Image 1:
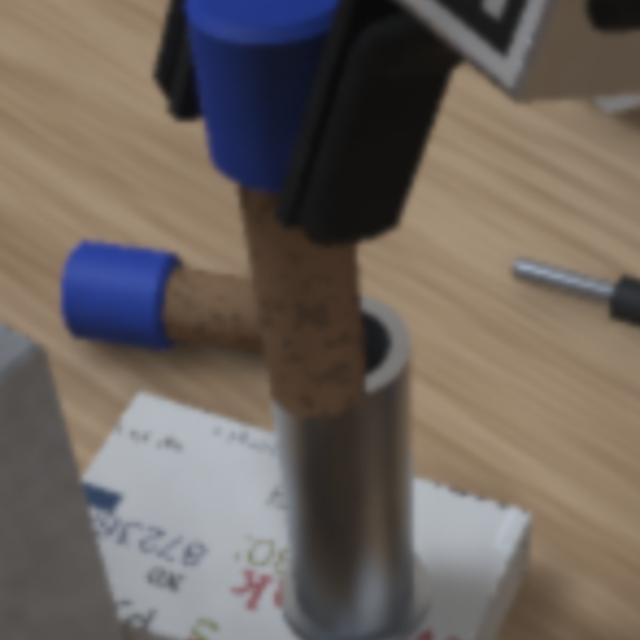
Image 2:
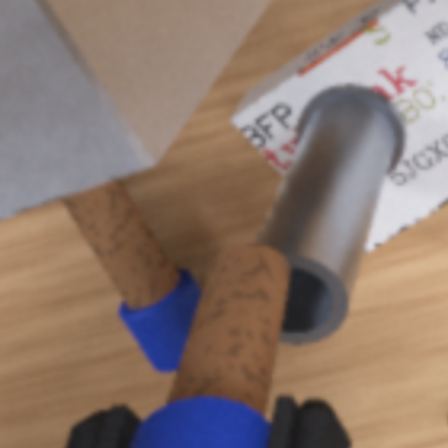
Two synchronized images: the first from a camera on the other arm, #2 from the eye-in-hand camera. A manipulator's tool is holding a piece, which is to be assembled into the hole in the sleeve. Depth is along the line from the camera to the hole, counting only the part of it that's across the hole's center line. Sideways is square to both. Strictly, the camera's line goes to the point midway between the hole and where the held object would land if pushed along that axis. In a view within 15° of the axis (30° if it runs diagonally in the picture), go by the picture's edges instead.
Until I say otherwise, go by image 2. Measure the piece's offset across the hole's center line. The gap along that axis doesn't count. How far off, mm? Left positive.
6.7 mm
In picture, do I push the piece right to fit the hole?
Yes
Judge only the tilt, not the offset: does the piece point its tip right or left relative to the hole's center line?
Left
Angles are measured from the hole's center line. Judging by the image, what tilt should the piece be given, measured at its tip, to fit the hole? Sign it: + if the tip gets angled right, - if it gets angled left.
7°
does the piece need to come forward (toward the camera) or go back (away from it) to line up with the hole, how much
back, 3.0 mm
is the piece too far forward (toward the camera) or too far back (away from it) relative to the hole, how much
too far forward, 3.0 mm
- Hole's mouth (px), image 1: (338, 344)
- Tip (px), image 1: (318, 385)
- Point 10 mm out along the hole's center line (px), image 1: (333, 277)
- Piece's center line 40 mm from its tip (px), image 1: (279, 48)
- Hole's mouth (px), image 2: (291, 300)
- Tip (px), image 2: (250, 273)
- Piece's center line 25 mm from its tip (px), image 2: (215, 412)
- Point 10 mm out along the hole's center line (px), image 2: (273, 349)
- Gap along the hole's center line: 0.7 mm
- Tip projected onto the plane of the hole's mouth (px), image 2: (251, 270)
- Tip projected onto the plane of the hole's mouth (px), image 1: (318, 390)
